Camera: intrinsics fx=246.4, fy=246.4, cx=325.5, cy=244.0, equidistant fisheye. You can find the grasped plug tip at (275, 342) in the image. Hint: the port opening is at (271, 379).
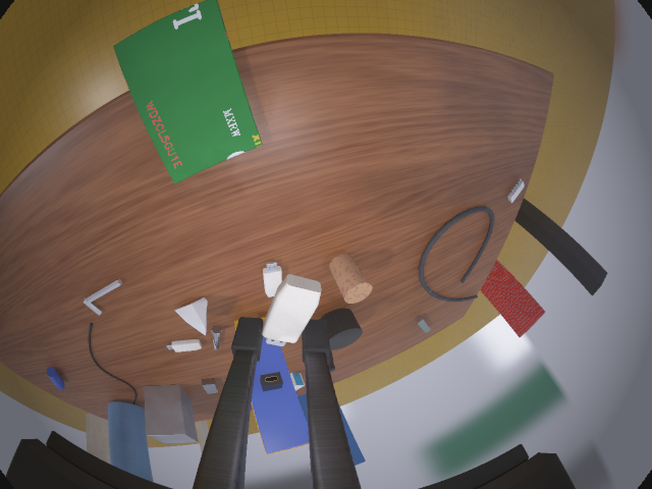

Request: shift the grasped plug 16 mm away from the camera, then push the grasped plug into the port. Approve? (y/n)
No. Swing the grasped plug's tail end 10° left and 5° towards the camera, pivoting on its tip. Twist it 17° counterclockwise, as seen from its tail end. Then make that move, and slide it straight in.
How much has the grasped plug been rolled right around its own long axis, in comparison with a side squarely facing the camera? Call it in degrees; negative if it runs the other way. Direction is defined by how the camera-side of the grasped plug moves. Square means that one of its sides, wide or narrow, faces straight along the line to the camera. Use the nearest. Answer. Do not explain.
19
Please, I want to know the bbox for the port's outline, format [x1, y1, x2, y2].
[265, 376, 277, 381]
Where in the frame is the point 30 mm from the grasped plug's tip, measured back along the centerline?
(297, 296)
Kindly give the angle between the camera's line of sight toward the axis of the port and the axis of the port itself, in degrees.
21°
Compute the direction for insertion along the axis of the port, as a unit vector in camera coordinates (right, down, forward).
[-0.22, 0.78, 0.58]
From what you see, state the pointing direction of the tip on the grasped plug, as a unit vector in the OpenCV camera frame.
[-0.39, 0.79, 0.48]
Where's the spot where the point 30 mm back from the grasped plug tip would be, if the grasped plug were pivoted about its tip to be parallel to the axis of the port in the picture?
(281, 297)
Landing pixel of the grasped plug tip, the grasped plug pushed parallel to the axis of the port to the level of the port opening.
(268, 399)
